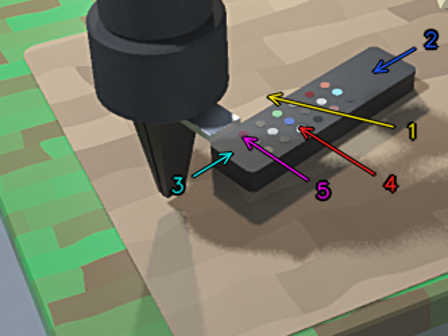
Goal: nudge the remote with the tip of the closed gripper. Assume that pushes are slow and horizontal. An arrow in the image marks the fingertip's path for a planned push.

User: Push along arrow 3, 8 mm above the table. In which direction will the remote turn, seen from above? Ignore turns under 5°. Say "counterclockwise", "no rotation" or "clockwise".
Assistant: no rotation
